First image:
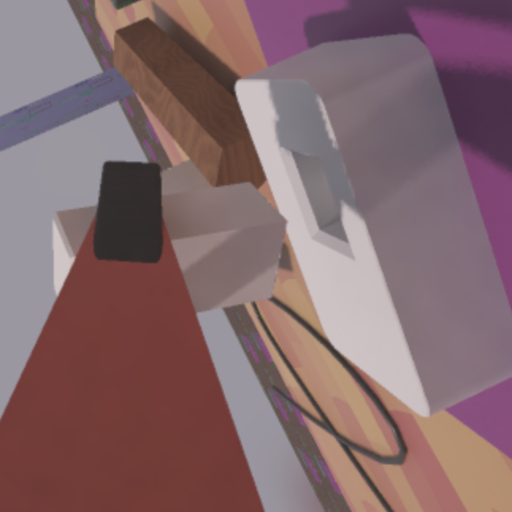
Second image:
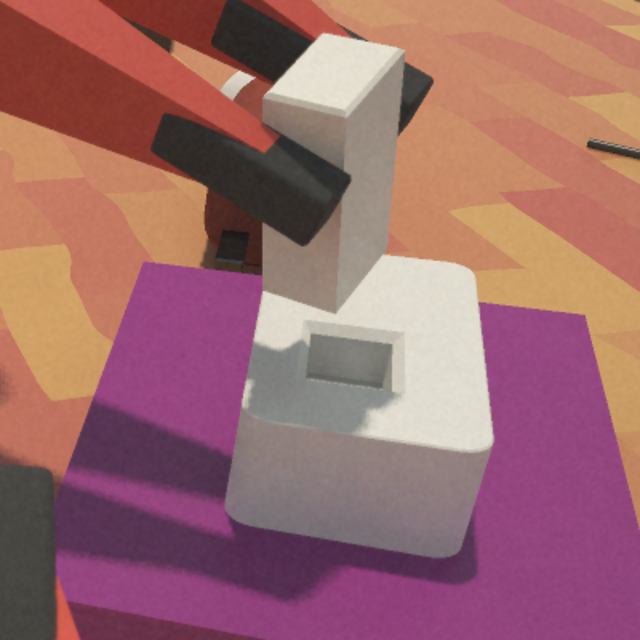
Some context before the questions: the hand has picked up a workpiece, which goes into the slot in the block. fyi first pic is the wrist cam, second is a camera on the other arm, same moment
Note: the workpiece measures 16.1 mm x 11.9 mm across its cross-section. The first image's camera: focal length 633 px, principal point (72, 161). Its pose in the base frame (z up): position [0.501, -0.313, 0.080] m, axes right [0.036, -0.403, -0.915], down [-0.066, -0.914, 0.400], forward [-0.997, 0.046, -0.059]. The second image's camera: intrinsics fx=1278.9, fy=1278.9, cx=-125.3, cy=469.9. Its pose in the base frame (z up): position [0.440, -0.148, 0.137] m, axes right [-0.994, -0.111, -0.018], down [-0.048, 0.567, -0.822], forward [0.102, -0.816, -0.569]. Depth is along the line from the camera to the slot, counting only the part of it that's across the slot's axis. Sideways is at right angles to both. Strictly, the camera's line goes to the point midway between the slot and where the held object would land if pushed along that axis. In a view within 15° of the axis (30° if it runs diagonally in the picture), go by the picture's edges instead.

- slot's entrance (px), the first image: (314, 200)
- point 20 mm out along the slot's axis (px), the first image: (215, 245)
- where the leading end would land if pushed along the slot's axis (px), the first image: (332, 207)
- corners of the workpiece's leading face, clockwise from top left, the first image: (254, 186), (287, 221), (273, 292), (243, 254)
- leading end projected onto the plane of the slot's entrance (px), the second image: (309, 349)
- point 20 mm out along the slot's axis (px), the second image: (377, 237)
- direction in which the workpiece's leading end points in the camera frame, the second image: [0.22, 0.64, 0.73]
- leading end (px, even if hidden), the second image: (324, 273)
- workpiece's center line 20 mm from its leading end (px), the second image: (329, 167)
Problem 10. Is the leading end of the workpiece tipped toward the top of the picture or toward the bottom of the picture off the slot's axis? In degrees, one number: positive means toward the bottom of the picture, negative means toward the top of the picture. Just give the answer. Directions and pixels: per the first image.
13
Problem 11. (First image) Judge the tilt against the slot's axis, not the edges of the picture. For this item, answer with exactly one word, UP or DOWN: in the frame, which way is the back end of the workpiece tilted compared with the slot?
UP
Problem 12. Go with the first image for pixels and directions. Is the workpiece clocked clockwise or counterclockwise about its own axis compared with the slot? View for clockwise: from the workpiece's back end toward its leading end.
clockwise
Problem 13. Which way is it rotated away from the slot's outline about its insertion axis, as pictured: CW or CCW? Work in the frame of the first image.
CW
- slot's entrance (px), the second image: (351, 354)
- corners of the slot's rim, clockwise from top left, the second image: (312, 324), (394, 335), (394, 387), (306, 374)
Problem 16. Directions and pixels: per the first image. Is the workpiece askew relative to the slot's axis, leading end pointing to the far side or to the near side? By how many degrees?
13° to the far side
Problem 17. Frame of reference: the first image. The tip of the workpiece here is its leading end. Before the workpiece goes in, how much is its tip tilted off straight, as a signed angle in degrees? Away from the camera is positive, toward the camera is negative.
+13°
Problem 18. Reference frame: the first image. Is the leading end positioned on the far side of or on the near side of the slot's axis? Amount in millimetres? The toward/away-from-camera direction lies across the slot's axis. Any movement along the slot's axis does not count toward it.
6 mm to the near side
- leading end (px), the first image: (263, 238)
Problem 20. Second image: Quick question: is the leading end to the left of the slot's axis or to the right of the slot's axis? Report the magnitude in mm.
6 mm left
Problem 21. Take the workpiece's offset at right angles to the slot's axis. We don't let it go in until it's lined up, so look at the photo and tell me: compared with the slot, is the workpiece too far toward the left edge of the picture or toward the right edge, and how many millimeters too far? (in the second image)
Toward the left edge, 6 mm
